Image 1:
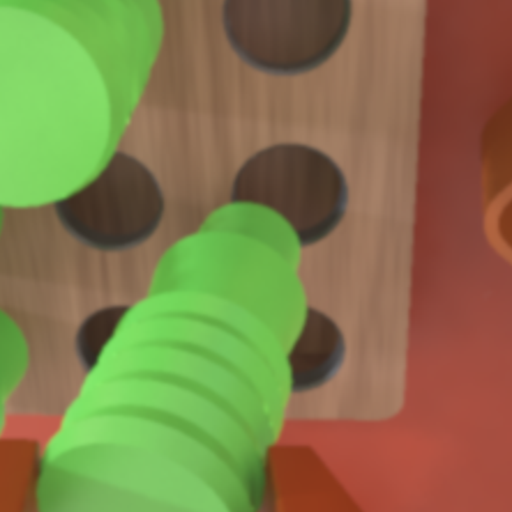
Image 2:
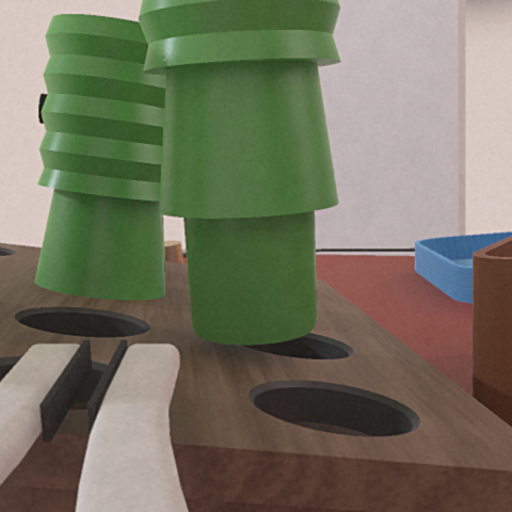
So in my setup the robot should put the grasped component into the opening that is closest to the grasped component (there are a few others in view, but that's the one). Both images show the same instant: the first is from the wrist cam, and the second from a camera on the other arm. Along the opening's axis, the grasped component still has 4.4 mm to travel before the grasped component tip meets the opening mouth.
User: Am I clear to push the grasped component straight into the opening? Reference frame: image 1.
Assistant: No. Tilt the grasped component's tail end 10 degrees right and 3 degrees to the near side, pivoting on its tip. Shift the grasped component 9.4 mm right and 10.8 mm to the near side. Then push it straight in.
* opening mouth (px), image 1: (289, 197)
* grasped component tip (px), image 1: (249, 246)
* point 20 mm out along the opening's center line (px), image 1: (291, 235)
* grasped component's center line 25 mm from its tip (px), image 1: (225, 304)
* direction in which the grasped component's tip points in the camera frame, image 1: [0.30, -0.46, 0.84]
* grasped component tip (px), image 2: (254, 327)
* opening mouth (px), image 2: (290, 342)
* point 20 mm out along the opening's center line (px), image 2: (304, 248)
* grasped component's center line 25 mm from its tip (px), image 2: (248, 197)
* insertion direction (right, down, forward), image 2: [-0.13, 0.96, 0.26]
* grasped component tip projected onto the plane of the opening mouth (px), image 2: (251, 349)
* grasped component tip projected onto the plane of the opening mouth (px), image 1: (249, 238)
